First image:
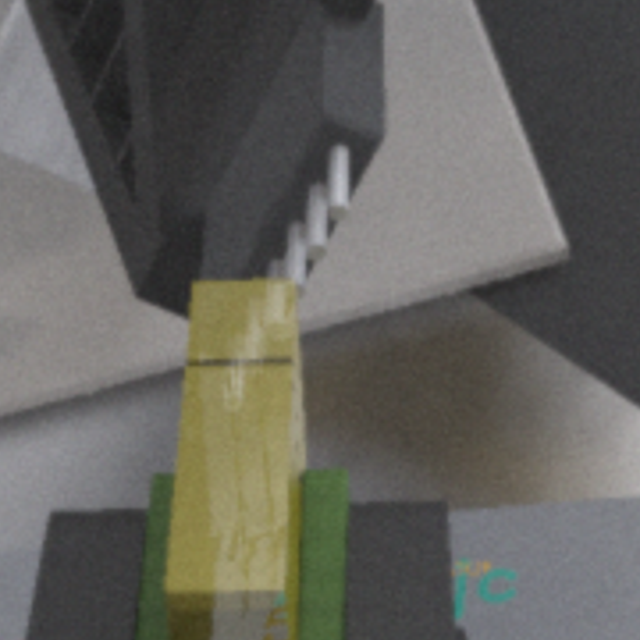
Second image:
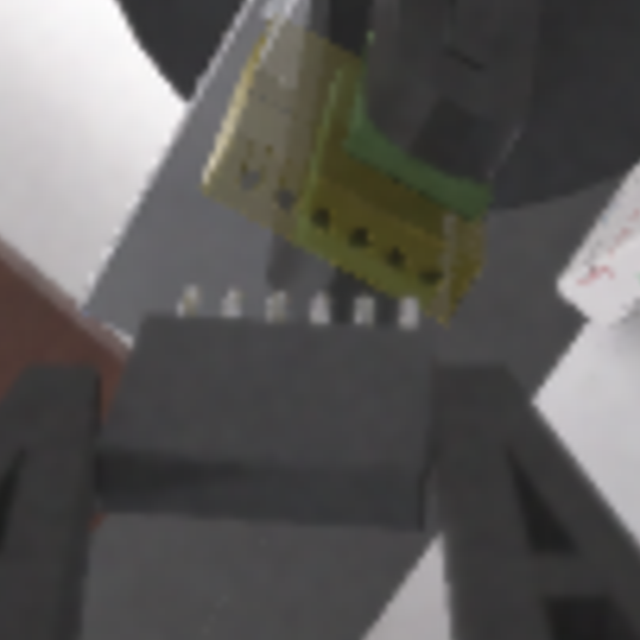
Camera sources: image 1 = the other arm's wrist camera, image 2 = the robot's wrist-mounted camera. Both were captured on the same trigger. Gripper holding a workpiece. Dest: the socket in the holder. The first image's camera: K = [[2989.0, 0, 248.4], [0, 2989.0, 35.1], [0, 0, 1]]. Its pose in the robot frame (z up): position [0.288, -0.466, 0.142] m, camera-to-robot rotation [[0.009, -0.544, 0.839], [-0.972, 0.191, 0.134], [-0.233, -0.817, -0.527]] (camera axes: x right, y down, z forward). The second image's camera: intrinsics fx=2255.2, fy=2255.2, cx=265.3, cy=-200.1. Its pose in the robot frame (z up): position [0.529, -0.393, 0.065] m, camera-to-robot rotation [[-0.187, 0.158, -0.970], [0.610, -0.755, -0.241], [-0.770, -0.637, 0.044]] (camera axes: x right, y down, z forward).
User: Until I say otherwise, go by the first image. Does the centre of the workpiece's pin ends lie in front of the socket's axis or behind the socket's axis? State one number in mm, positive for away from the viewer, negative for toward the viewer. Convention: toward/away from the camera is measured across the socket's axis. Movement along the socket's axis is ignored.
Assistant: -1

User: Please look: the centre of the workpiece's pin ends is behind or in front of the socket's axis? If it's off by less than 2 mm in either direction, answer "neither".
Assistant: neither

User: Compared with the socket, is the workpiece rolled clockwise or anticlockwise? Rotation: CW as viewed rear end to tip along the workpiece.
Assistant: anticlockwise

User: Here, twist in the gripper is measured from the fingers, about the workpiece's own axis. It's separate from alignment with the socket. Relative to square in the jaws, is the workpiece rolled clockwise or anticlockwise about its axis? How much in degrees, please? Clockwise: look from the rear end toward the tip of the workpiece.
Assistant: 0°
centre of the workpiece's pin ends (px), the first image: (284, 310)
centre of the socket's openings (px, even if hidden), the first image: (254, 430)
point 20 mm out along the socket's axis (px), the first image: (266, 215)
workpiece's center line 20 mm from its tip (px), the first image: (293, 117)
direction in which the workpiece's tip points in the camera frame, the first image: [-0.03, 0.46, -0.89]
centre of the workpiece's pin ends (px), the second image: (301, 300)
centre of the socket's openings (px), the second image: (340, 230)
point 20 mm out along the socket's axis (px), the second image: (310, 383)
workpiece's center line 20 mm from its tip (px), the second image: (261, 477)
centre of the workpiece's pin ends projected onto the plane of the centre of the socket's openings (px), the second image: (314, 239)
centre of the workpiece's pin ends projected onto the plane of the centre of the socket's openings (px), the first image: (281, 410)
